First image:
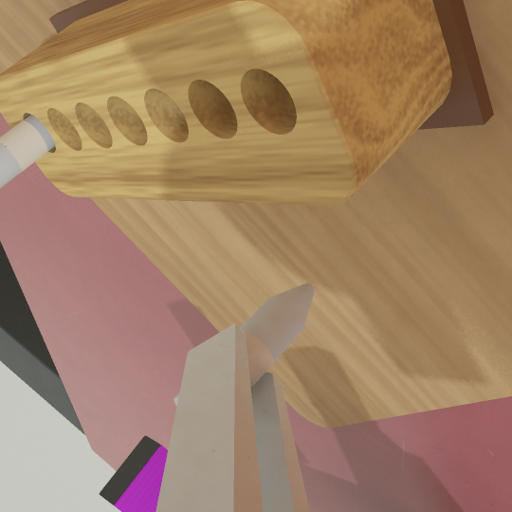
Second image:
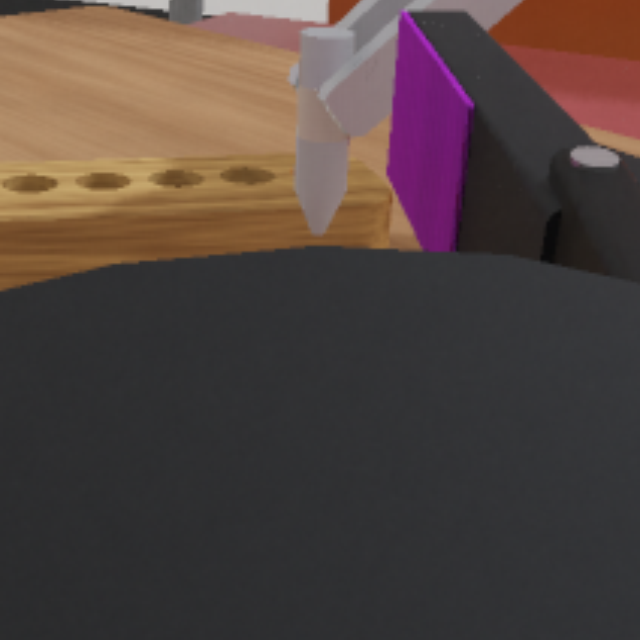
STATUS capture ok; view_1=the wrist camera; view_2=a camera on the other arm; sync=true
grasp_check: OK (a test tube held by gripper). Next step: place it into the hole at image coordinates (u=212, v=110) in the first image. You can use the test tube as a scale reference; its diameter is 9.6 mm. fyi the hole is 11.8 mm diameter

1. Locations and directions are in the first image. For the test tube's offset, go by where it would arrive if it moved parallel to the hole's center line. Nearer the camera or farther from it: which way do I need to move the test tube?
Nearer the camera.
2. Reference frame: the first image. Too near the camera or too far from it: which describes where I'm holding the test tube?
Too far from it.
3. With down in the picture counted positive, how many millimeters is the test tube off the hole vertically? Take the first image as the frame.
37.4 mm
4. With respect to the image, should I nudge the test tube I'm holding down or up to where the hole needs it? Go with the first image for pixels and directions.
up
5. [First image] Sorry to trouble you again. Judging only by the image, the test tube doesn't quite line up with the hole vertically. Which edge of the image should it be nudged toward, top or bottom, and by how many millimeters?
Top, 37.4 mm
